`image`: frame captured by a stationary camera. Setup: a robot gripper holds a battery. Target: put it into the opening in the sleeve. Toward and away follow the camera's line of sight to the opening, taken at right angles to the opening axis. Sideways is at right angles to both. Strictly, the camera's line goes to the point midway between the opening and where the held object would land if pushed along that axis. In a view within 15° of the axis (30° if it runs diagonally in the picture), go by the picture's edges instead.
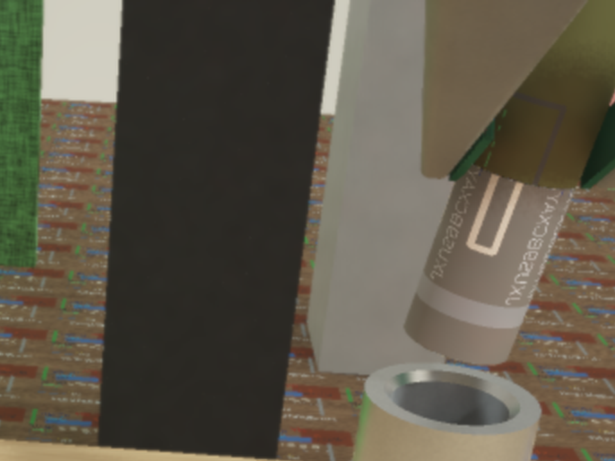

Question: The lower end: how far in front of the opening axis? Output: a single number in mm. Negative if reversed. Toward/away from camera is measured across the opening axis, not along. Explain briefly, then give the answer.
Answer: Lower end at [454, 342], opening at [451, 396]
Gap along the axis ≈ 12.3 mm
Pushed straight in, it lands at [444, 398]
Its miss has a component of 2.6 px toward the viewer
Scale that way ≈ 1.91 px/mm
Offset = 2.6 / 1.91 = 1.4 mm
Answer: 1.4
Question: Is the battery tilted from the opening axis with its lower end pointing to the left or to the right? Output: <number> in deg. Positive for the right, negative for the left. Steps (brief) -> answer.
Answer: Lower end at [454, 342]
50 mm back along its center line: [548, 95]
If it were straight, that would be at [503, 88]
The difference has a component of 45.5 px to the right
At about 5.8 px/mm, that's 45.5 / 5.8 = 7.8 mm
Its rear end leans asin(7.8 / 50) = 9° that way, so its lower end points to the left
Answer: -9
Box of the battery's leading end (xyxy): [403, 320, 507, 366]
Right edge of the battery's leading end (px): [507, 358]
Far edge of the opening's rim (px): [455, 375]
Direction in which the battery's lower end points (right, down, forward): [-0.19, 0.86, 0.47]
